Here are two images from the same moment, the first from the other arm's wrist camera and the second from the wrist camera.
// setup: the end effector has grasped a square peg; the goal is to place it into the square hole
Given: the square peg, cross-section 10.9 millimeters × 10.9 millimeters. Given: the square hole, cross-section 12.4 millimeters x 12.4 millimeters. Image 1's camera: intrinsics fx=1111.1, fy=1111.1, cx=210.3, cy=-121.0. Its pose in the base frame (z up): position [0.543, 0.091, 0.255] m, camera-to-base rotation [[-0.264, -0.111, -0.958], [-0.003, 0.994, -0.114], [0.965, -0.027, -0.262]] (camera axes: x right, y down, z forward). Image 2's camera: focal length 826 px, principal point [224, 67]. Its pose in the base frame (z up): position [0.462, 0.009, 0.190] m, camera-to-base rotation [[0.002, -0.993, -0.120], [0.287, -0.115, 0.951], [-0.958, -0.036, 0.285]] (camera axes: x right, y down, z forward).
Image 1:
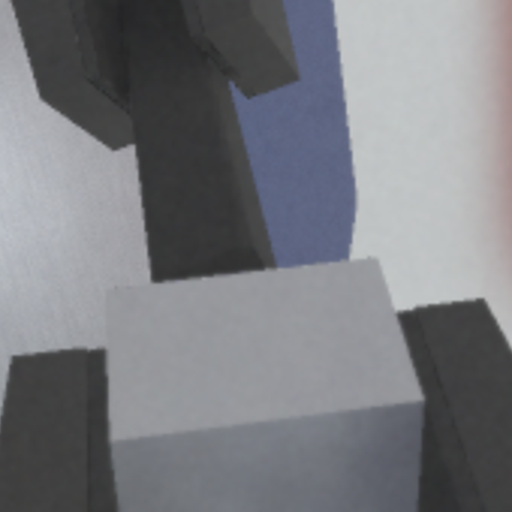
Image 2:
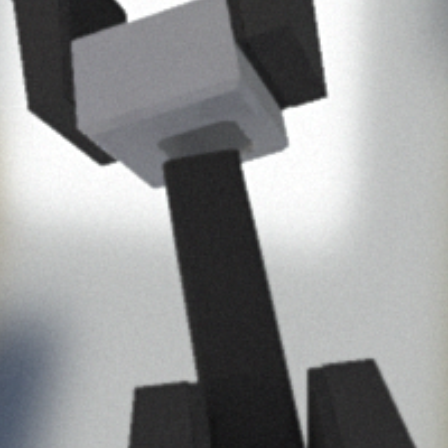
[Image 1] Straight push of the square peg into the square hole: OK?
No. Twist the square peg 21° counterclockwise, as seen from its tail end. Shift the square peg 4.4 mm away from the camera. Then guide it straight in.
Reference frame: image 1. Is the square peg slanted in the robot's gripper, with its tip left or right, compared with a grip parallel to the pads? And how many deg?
Right, 4°
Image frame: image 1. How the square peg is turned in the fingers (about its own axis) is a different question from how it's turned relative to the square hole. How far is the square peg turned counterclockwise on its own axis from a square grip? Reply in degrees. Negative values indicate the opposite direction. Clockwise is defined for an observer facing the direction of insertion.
0
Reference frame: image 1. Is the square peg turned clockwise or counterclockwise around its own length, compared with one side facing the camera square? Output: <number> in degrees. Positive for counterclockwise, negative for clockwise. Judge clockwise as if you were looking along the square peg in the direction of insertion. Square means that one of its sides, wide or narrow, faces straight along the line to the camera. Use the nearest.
-15
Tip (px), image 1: [221, 299]
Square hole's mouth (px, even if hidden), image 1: [228, 378]
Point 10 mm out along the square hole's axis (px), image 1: [216, 296]
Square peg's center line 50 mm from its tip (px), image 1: [167, 23]
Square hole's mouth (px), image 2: [207, 146]
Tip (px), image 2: [201, 170]
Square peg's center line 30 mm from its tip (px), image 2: [243, 387]
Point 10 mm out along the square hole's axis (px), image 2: [217, 207]
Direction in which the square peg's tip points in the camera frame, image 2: [-0.19, -0.84, 0.51]
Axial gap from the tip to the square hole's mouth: 5.6 mm
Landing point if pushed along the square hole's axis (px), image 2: [195, 135]
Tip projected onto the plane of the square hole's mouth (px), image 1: [228, 346]
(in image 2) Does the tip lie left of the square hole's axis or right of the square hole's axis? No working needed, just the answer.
Left
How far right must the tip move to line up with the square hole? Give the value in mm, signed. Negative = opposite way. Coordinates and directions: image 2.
1.4
